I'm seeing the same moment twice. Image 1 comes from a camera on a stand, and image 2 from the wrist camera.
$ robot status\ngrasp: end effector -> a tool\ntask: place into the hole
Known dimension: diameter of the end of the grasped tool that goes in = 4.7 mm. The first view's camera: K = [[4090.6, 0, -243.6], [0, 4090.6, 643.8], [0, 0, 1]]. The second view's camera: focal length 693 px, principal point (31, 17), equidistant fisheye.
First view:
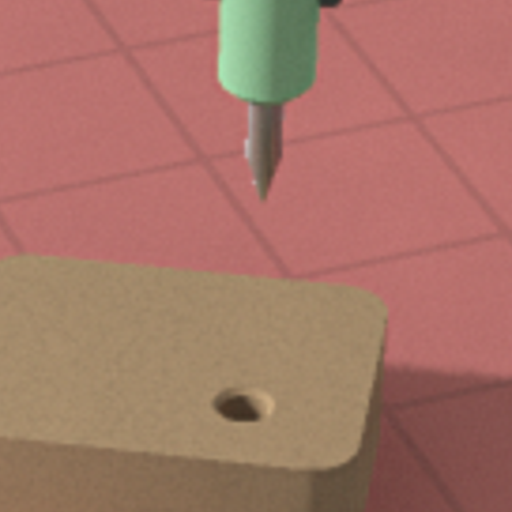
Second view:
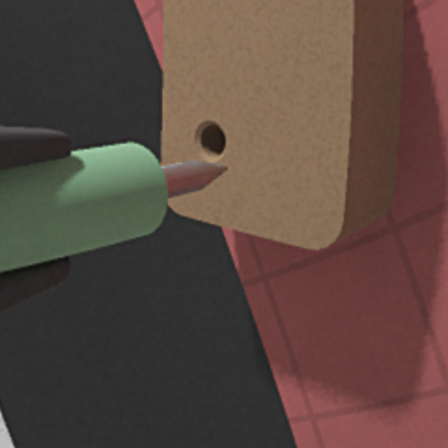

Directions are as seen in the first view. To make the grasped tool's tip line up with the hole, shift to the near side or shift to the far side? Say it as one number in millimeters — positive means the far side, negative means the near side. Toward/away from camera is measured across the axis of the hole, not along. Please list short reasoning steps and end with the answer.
The first view: tip at (262, 199), hole at (243, 404)
The second view: tip at (225, 168), hole at (210, 141)
Let g be the gap along the axis, d the offset away from the first view's camera, and s the offset to the right in the first view
s ≈ 1.5 mm
In the first view it looks 27.8 mm out along the axis: 0.81 g + 0.59 d = 27.8
In the second view it looks -1.7 mm out along the axis: 0.65 g - 0.75 d + 0.12 s = -1.7
Solving: g = 19.9 mm, d = 19.8 mm
So: -19.8
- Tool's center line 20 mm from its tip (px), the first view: (267, 73)
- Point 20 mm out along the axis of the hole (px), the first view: (248, 281)
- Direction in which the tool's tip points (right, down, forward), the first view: [0.05, 0.77, 0.64]
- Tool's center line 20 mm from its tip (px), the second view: (132, 189)
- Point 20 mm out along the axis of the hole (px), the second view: (137, 155)
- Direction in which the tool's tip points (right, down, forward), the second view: [0.82, 0.00, 0.57]
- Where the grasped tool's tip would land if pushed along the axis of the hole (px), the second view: (295, 150)
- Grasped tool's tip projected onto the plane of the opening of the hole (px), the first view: (257, 321)
